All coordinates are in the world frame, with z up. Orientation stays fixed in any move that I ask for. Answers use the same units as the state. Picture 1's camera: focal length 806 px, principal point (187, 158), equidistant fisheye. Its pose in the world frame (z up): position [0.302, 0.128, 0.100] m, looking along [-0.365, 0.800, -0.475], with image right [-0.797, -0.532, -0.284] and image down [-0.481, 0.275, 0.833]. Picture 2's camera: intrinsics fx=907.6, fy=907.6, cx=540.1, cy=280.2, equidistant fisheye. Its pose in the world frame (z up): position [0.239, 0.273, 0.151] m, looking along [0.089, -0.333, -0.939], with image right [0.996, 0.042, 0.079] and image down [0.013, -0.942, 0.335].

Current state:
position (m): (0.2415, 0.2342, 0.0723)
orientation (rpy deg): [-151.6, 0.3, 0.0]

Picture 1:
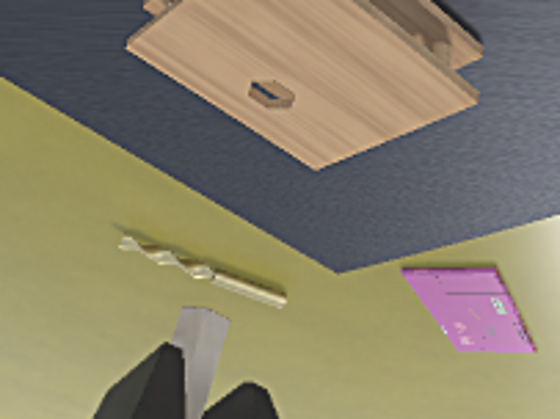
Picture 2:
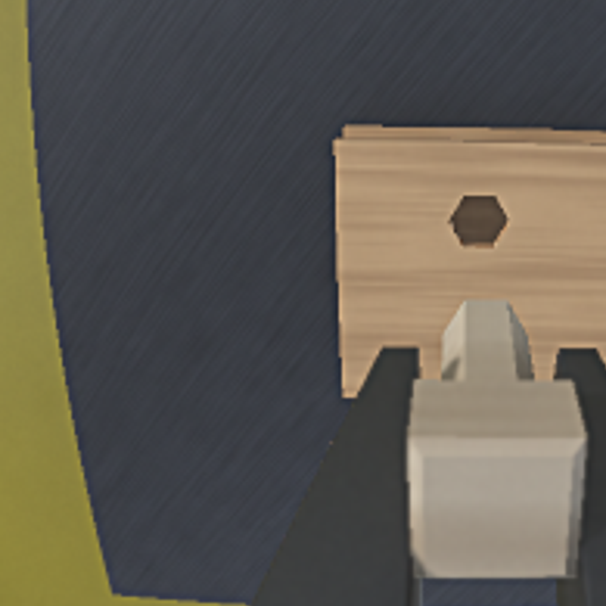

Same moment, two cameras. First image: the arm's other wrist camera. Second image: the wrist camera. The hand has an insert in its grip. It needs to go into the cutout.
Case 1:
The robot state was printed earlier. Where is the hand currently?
(0.2415, 0.2342, 0.0723)
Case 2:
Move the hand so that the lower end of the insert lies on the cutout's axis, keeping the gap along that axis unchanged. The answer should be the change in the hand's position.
(0.0000, -0.0001, 0.0000)
